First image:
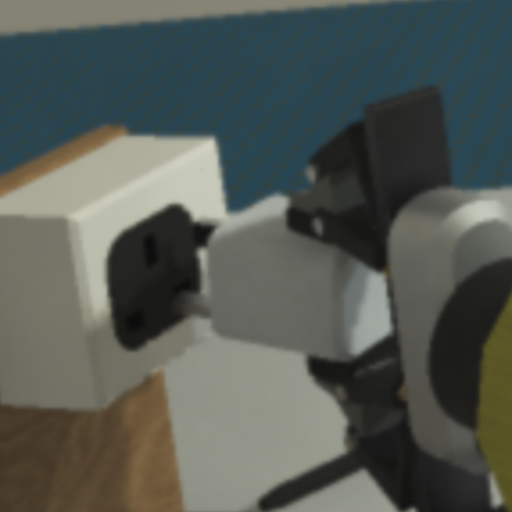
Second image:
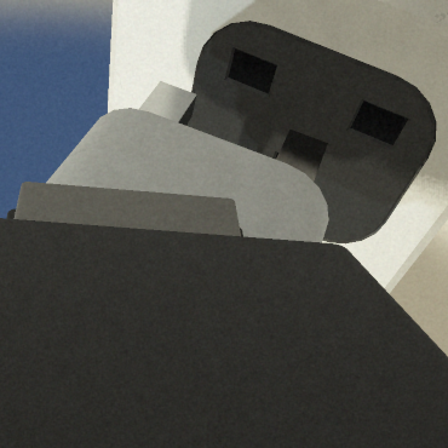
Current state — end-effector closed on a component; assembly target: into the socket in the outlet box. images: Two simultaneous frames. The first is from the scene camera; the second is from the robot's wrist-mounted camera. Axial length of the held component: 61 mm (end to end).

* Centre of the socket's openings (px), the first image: (155, 275)
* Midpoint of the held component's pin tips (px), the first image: (198, 255)
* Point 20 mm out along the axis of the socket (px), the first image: (214, 278)
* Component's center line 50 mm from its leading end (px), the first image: (343, 282)
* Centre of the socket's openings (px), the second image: (294, 146)
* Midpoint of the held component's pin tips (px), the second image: (225, 169)
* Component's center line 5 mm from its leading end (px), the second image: (217, 186)
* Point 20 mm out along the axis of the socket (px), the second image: (253, 220)
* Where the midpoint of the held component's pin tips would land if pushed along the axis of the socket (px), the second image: (244, 140)
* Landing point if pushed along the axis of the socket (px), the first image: (172, 254)
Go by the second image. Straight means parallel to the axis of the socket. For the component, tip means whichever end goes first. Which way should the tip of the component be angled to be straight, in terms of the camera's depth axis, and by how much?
Toward the camera, 6°
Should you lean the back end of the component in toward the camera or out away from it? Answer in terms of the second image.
away
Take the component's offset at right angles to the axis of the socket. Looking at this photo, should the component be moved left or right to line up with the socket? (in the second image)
It should be moved right.
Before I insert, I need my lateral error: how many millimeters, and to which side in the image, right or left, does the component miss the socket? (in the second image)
8 mm, left
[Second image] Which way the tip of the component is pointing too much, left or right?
It points too much to the left.
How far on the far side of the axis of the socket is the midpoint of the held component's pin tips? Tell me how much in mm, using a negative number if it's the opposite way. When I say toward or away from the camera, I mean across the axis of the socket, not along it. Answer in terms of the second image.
4
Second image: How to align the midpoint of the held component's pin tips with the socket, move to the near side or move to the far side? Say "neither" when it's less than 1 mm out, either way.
Near side
